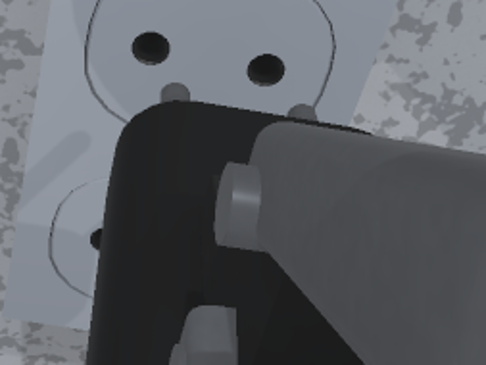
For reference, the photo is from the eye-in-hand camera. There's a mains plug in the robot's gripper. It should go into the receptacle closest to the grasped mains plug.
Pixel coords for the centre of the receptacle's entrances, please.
(208, 59)
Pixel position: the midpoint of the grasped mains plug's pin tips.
(238, 103)
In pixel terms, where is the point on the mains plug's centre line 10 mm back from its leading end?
(243, 144)
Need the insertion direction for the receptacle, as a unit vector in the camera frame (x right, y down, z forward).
[0.00, -0.47, 0.88]
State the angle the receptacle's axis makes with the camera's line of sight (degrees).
30°
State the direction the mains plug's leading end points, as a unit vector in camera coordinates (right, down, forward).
[0.00, -0.47, 0.88]
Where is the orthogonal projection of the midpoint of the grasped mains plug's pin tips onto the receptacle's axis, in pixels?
(211, 100)
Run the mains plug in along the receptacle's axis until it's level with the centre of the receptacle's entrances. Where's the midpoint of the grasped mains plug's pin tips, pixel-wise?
(233, 63)
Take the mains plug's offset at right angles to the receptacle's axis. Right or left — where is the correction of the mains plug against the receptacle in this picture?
Left
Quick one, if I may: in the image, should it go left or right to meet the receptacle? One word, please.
left
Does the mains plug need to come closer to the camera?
Yes.
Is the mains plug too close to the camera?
No.
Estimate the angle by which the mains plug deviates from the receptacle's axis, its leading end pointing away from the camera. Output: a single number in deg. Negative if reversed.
0
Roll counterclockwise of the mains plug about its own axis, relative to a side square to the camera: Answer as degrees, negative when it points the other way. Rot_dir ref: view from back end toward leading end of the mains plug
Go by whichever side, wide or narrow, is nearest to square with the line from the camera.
-20
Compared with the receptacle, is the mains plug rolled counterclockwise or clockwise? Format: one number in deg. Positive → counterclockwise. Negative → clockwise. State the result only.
1
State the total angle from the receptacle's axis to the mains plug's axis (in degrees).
0°
